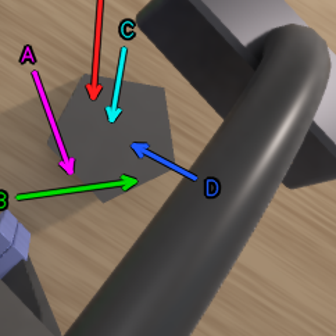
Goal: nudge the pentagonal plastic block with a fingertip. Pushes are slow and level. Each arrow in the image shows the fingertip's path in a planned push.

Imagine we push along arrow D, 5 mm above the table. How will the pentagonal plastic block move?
It slides along with almost no turn.
